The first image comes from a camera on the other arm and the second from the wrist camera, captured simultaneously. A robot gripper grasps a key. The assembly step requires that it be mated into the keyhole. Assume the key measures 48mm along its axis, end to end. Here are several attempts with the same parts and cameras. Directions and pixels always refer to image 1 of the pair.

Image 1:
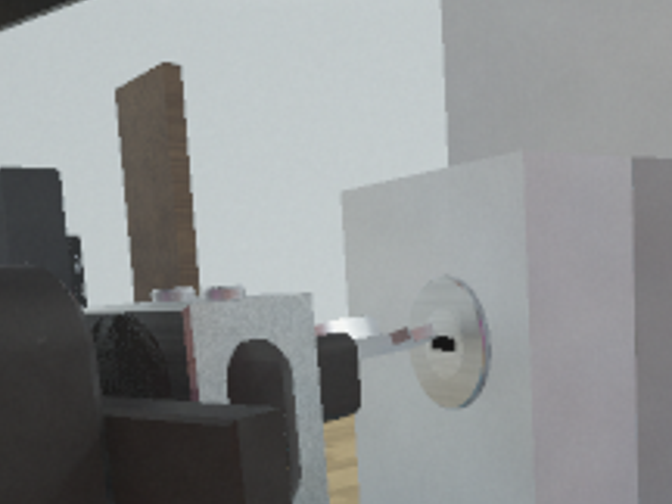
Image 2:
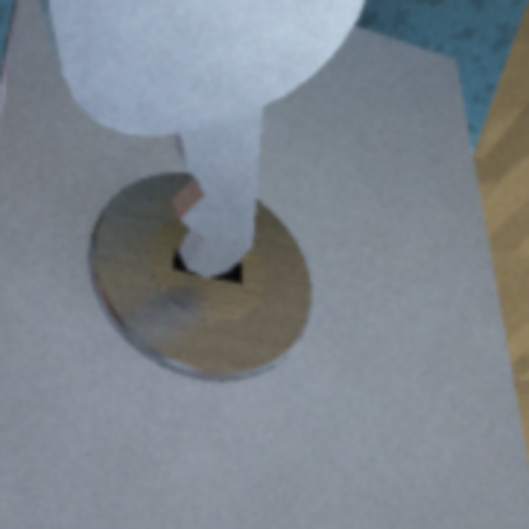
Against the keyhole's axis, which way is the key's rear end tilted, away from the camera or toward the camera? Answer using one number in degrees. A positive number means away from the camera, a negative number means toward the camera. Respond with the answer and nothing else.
-21

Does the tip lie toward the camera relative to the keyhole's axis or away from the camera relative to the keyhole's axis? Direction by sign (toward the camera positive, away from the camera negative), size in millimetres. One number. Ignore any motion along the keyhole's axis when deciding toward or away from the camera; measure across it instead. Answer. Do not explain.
0.9

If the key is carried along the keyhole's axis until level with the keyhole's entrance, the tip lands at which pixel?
(444, 333)

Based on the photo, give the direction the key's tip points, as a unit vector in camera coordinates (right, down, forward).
[0.54, -0.15, 0.83]

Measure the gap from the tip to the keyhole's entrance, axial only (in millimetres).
3.6

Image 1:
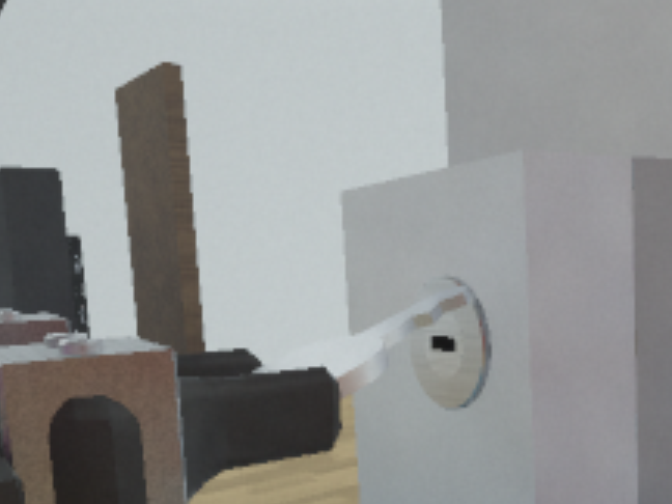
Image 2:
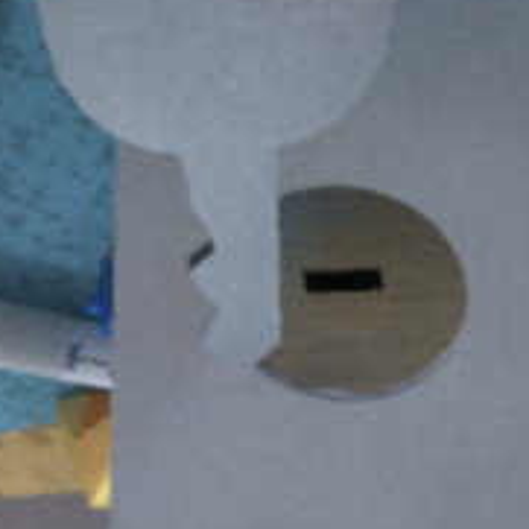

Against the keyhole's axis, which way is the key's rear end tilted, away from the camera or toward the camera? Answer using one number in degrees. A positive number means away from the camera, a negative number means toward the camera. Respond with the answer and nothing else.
-2

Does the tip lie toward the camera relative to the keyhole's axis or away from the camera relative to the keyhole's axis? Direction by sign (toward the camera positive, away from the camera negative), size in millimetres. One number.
12.7

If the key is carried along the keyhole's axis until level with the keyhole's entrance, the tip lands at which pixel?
(476, 291)

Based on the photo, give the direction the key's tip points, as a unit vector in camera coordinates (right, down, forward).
[0.71, -0.44, 0.55]

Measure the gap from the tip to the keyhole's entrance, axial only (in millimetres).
2.7

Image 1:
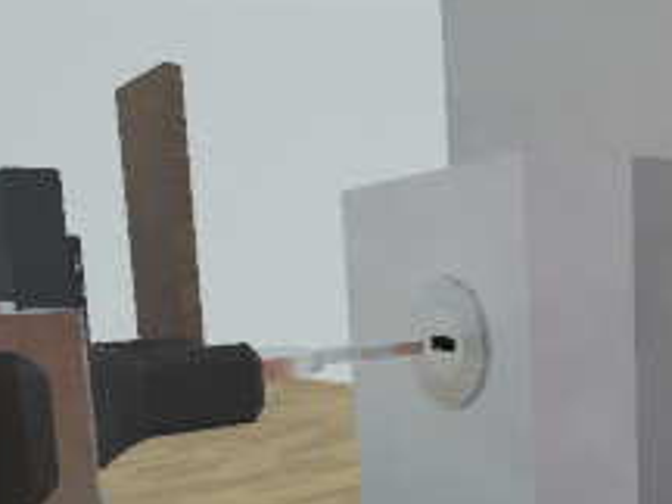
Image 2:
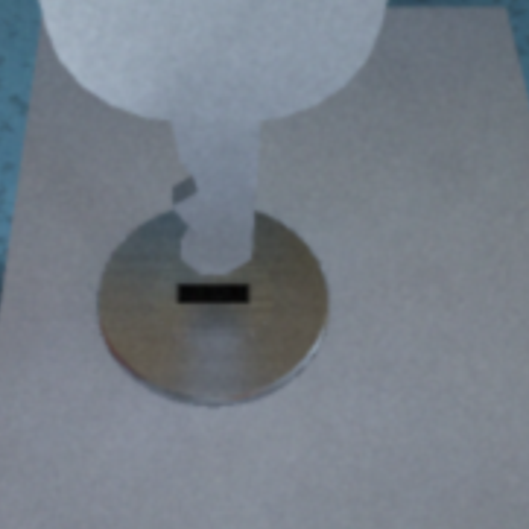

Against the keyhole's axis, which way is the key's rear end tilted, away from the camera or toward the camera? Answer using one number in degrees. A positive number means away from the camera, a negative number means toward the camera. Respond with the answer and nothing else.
0

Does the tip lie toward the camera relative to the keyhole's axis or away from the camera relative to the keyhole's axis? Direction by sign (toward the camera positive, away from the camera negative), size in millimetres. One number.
0.0

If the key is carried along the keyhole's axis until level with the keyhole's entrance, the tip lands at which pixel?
(443, 343)

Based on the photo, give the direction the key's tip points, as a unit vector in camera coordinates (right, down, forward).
[0.81, -0.11, 0.58]

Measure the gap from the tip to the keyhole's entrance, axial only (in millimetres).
5.7
